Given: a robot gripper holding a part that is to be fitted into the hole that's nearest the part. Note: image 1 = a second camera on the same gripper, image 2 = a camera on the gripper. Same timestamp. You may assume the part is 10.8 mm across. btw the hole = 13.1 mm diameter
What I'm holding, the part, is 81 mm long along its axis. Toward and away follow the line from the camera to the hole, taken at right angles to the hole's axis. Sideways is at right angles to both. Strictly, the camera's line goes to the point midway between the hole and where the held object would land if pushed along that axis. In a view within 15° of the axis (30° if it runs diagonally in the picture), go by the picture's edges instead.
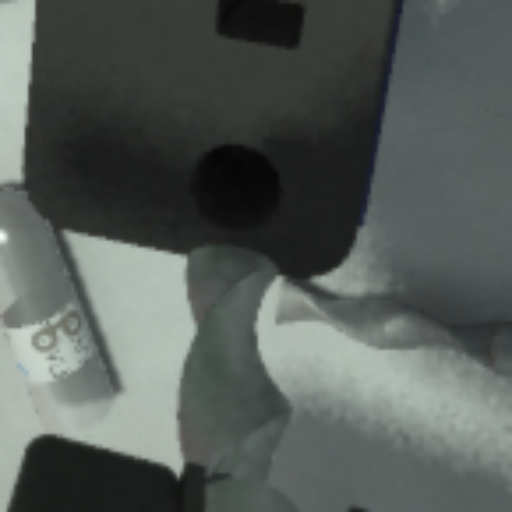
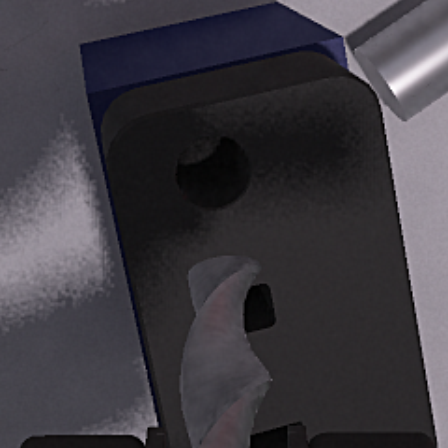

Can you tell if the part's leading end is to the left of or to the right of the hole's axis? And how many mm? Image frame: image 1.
3 mm right
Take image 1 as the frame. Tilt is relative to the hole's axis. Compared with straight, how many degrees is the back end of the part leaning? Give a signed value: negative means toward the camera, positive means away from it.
-5.6°
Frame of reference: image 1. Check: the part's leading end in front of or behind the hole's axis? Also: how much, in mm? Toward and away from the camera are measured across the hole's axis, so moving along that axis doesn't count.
6 mm in front
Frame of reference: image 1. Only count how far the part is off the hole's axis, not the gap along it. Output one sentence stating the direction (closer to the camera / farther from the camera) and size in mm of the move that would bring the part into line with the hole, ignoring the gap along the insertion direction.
Move it 6 mm farther from the camera.
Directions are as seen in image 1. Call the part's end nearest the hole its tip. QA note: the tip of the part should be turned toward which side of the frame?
Right
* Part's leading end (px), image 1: (232, 265)
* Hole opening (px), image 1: (235, 188)
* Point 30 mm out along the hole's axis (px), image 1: (191, 299)
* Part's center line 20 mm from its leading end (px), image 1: (234, 358)
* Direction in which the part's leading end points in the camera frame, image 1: [0.00, -0.22, 0.98]
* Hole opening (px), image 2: (213, 172)
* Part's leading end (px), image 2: (224, 271)
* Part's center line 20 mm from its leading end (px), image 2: (225, 350)
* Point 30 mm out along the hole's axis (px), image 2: (246, 234)
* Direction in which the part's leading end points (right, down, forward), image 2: [0.00, -0.22, 0.98]
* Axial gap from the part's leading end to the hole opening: 29 mm
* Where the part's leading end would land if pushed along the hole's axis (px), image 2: (196, 205)
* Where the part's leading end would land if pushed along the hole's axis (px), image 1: (268, 161)
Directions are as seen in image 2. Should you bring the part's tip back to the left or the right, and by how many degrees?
The left, 10.9°
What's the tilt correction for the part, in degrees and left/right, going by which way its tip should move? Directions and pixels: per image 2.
10.9° left
